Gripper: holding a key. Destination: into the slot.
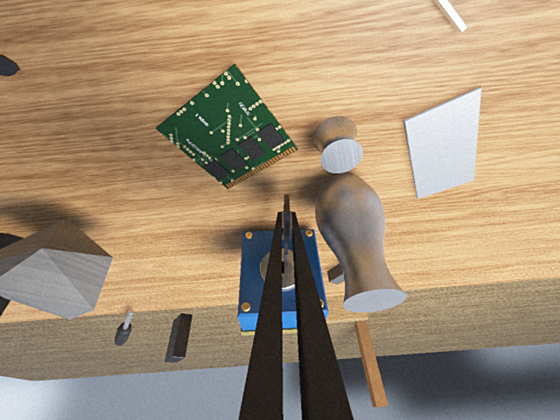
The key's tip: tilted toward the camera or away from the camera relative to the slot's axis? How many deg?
toward, 15 degrees

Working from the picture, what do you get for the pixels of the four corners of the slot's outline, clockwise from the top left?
(279, 261), (283, 261), (284, 273), (280, 273)

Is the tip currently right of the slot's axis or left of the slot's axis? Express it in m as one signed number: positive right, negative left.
0.0025

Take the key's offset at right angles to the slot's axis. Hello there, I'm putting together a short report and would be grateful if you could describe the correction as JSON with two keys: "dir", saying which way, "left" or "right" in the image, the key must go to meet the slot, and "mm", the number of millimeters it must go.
{"dir": "left", "mm": 2.5}

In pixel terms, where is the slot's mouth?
(282, 267)

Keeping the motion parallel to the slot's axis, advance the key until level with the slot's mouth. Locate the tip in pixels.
(285, 265)

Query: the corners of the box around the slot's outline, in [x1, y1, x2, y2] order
[279, 261, 284, 273]

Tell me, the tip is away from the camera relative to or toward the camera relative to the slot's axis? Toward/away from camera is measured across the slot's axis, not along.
away

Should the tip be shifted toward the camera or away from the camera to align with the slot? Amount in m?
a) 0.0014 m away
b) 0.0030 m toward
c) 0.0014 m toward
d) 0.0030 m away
c

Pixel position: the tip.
(285, 264)

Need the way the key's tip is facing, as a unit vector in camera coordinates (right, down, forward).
[0.00, 0.83, 0.56]
